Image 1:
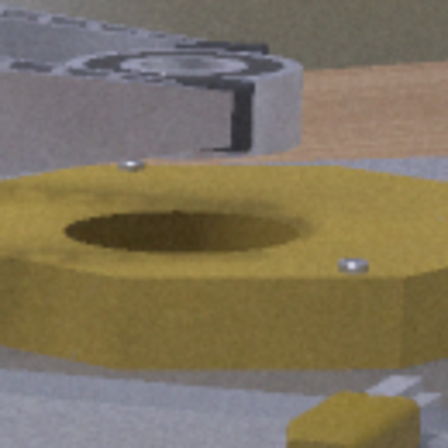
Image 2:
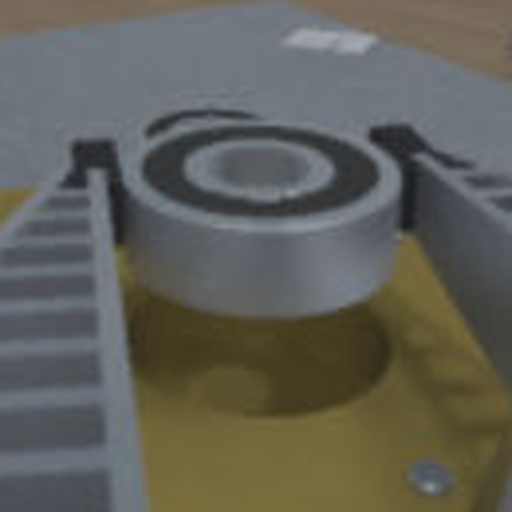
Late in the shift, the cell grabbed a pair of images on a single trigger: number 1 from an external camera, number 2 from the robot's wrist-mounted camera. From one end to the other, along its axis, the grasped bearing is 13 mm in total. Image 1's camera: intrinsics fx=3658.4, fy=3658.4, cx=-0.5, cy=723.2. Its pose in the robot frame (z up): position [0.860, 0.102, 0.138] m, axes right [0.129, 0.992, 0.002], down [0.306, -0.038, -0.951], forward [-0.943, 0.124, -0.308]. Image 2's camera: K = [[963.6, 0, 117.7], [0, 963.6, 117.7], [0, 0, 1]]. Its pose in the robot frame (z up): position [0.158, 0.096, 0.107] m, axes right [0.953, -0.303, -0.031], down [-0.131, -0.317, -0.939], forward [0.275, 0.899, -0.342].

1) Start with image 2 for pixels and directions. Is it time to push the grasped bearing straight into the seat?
Yes. It's lined up and straight, so slide it straight in.
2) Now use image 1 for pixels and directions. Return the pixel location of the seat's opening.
[181, 231]
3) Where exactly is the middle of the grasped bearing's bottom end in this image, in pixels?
[182, 140]
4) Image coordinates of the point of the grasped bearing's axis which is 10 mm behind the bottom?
[183, 84]
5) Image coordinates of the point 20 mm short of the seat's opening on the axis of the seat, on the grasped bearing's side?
[183, 120]
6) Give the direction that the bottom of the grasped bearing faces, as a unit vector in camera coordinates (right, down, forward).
[0.00, 0.95, 0.31]
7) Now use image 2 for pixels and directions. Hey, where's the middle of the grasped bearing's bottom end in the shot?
[256, 245]
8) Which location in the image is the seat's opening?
[255, 335]
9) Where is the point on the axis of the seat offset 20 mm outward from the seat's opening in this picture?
[258, 223]
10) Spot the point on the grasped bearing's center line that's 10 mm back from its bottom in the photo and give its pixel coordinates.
[257, 186]
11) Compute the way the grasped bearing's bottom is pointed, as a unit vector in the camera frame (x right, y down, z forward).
[0.03, 0.94, 0.34]
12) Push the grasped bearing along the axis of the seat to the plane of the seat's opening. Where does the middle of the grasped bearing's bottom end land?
[254, 335]
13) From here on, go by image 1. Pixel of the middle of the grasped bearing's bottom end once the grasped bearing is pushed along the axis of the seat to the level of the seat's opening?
[181, 231]
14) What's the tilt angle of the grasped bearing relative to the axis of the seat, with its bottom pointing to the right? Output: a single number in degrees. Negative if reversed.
0
